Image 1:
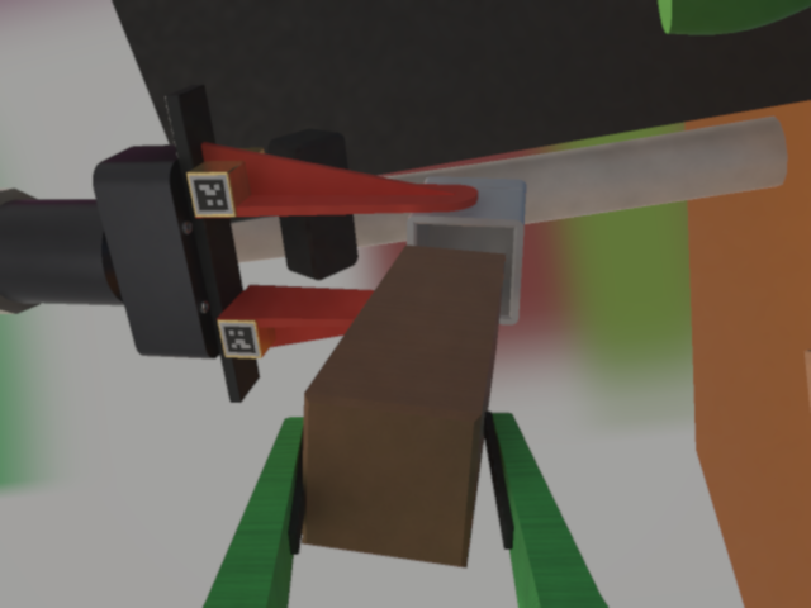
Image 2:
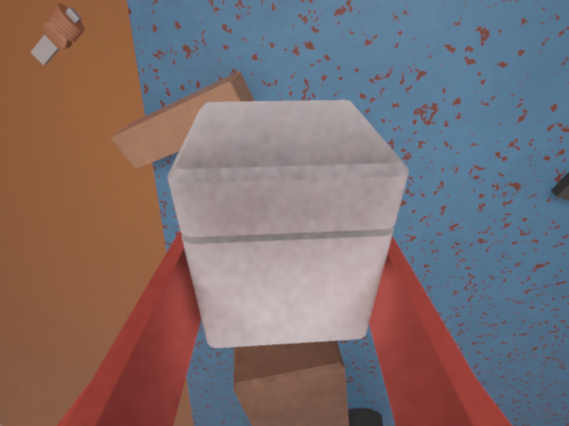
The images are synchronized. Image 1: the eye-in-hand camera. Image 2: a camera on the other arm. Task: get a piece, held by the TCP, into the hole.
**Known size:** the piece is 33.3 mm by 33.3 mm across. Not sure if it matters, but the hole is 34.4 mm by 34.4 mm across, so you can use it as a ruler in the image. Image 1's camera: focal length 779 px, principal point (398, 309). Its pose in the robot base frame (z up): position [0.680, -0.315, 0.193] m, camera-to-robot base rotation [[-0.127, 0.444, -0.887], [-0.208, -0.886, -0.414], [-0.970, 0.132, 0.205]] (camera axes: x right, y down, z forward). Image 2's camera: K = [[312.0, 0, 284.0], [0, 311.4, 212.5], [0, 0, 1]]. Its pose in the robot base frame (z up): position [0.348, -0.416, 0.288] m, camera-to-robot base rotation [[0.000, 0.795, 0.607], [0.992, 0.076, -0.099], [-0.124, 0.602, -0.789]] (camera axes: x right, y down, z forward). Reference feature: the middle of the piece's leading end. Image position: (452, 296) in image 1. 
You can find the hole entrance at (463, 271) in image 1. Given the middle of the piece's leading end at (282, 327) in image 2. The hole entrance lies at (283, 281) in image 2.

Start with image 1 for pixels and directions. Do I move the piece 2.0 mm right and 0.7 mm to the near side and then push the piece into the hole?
No. Swing the piece's rear end 9° to the far side, pivoting on its tip. Turn it 2° counterclockwise, as seen from its rear end. Then make that move, and guide it straight in.
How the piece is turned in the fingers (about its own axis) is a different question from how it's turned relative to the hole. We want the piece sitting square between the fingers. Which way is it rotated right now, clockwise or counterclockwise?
Right now it's rotated clockwise, by 4°.
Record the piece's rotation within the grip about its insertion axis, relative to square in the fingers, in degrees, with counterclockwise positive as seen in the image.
-4°
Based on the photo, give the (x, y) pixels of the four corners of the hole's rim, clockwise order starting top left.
(416, 224), (514, 229), (509, 316), (416, 311)
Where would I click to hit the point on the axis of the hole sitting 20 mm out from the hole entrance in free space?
(458, 295)
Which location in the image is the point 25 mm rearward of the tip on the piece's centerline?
(443, 319)
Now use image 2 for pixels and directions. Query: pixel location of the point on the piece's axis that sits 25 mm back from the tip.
(292, 365)
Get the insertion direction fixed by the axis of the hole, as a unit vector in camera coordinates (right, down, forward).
[0.00, -0.82, -0.58]
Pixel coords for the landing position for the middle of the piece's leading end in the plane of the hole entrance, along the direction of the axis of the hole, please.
(282, 286)
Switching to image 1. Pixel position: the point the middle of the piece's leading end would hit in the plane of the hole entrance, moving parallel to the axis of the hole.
(457, 272)
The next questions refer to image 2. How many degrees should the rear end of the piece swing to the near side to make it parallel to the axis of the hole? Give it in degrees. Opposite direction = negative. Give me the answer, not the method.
0
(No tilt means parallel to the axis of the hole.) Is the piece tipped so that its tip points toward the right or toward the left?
Its tip points toward the left.
